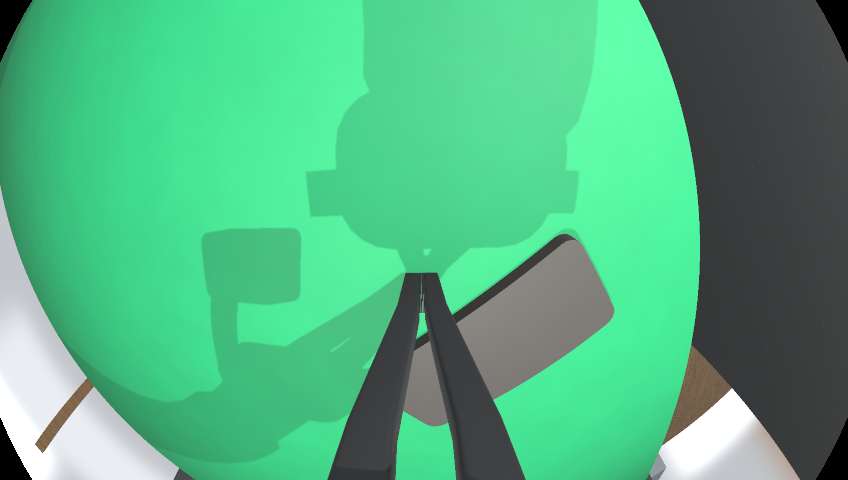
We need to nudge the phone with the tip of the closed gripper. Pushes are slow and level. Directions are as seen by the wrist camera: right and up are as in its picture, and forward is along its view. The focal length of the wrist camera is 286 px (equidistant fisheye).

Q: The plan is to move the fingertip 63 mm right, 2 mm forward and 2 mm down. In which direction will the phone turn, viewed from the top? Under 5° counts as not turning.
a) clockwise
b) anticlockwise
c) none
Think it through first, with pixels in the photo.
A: The push goes from [421, 281] to [546, 281].
In the photo, it goes mostly right.
The center of mass is at [492, 352].
The push's line passes above the center of mass.
Pushing right, above the center of mass, turns it clockwise.
Answer: a

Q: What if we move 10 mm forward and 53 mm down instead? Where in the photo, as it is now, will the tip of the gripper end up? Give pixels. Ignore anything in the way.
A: [421, 374]

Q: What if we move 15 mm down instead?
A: [421, 312]
